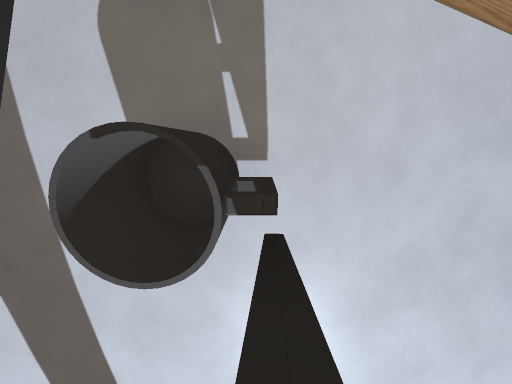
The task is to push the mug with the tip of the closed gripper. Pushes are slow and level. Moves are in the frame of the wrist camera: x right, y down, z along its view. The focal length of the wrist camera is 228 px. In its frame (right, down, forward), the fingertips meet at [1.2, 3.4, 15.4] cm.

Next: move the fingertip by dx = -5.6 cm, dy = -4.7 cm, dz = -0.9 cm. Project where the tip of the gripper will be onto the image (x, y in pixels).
[186, 171]

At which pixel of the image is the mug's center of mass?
[184, 189]

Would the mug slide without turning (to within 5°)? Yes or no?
No

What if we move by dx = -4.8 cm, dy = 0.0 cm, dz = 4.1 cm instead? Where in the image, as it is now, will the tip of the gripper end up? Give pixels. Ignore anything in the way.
[213, 232]

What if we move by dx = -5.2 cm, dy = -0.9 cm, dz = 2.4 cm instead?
[204, 224]

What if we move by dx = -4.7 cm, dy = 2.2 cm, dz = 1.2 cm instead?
[207, 268]

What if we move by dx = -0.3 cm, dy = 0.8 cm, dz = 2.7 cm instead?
[267, 245]
